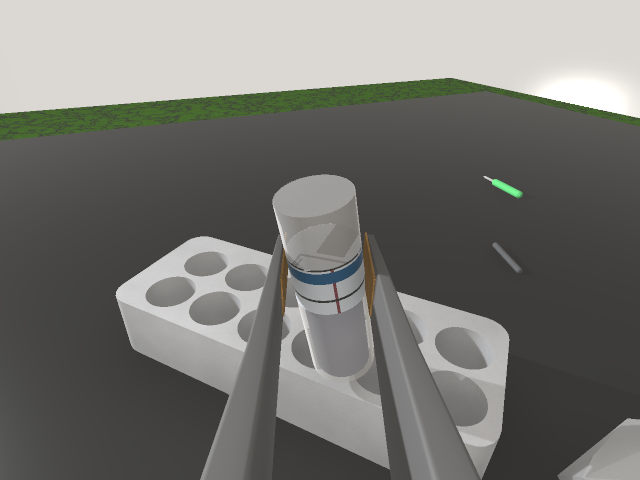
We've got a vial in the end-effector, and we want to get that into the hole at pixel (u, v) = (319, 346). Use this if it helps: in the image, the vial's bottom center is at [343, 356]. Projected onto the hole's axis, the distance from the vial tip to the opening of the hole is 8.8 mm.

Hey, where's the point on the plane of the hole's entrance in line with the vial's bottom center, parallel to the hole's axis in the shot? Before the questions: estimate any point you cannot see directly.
[342, 370]
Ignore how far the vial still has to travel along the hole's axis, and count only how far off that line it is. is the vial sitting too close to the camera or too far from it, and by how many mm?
too close to the camera, 14 mm
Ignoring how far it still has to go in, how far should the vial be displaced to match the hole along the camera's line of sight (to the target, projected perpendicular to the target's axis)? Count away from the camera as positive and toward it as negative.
+14 mm
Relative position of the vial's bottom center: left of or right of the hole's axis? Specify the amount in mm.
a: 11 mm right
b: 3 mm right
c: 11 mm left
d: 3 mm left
a
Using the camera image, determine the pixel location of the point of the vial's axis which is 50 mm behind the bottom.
[327, 270]
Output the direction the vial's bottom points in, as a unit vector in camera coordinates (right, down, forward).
[0.16, 0.80, 0.57]
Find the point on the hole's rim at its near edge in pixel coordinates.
[317, 369]
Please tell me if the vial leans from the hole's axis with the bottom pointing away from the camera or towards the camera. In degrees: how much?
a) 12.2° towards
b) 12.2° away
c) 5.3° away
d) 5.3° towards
c
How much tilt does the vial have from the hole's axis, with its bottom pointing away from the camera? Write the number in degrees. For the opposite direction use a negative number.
5.3
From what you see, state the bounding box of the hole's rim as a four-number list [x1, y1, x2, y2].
[291, 326, 348, 369]
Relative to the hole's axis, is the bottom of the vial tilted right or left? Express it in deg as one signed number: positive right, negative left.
9.5
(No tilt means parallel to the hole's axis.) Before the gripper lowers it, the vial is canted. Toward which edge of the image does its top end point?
Left
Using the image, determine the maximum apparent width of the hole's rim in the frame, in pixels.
57 px
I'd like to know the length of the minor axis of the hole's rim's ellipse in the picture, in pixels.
43 px
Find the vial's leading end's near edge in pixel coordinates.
[343, 381]
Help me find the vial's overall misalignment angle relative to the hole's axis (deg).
10.9°
